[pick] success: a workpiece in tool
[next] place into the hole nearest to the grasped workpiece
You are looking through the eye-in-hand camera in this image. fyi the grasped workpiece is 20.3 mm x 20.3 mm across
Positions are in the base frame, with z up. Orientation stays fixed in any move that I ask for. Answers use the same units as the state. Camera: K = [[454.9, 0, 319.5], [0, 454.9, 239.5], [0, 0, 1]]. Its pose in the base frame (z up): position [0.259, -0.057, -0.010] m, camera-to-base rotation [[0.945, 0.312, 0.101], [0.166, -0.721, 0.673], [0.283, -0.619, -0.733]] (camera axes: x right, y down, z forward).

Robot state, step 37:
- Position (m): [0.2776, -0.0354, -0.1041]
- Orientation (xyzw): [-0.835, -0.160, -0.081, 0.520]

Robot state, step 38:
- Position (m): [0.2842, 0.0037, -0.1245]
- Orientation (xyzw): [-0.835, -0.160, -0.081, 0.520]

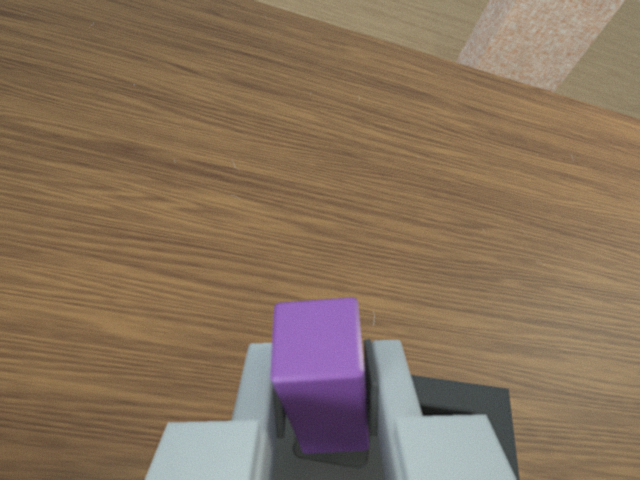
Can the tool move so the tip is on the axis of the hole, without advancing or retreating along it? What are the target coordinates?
[0.2841, 0.0037, -0.1245]
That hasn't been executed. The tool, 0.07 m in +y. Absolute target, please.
[0.2842, 0.0737, -0.1245]
